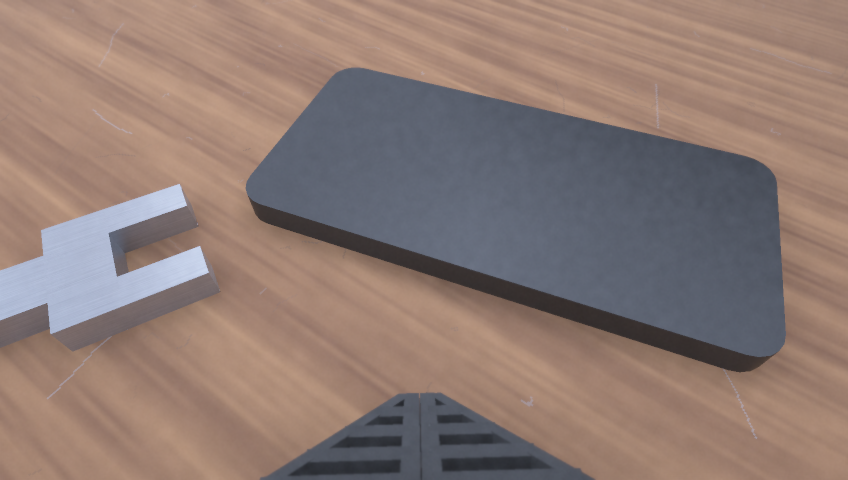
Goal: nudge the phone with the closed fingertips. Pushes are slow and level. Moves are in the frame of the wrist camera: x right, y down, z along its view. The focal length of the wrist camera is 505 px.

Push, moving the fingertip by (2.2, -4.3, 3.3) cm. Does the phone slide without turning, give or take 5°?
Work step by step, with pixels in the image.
The push goes from (419, 410) to (495, 227).
In the image, it goes mostly up.
The center of mass is at (509, 189).
The push's line passes through the center of mass.
Pushing up, through the center of mass, slides it with almost no turn.
Answer: Yes.
